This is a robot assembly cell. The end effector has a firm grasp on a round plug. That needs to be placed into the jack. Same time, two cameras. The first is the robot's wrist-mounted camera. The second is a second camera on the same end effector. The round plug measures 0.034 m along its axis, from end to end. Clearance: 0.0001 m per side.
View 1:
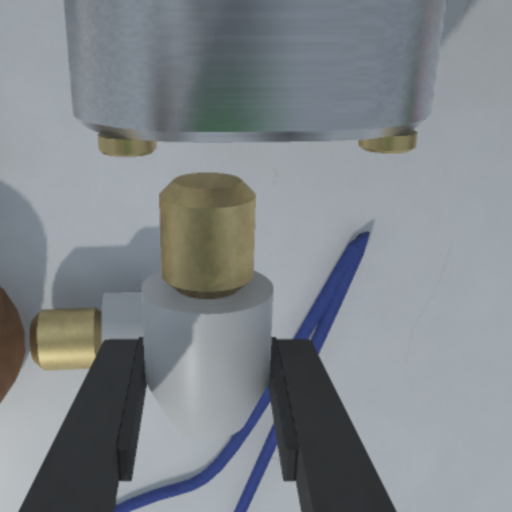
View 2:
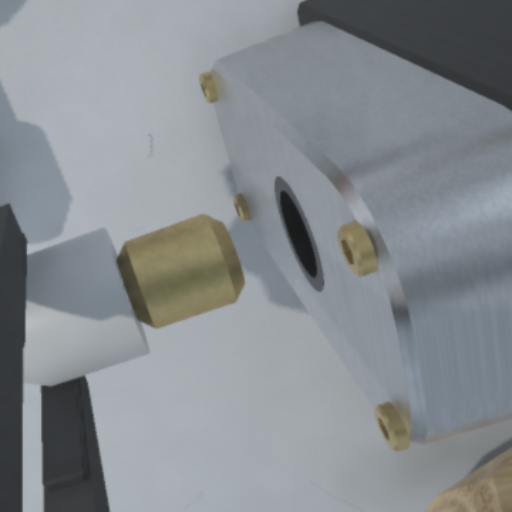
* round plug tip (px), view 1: [207, 180]
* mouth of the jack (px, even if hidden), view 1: [230, 97]
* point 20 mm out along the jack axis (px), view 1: [228, 252]
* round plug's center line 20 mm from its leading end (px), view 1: [207, 327]
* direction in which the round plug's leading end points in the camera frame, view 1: [0.00, -0.90, -0.43]
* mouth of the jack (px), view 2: [298, 234]
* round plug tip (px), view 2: [232, 253]
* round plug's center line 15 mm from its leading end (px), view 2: [120, 292]
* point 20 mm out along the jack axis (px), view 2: [152, 284]
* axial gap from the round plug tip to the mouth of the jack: 9.2 mm
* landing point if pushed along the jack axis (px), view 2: [305, 228]
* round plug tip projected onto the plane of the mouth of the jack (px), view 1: [207, 101]
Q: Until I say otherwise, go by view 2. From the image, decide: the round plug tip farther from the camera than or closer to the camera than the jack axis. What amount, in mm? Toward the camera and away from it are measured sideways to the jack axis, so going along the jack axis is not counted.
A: 5.2 mm closer
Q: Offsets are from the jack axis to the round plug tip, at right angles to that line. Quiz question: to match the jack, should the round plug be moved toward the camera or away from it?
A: Away from it
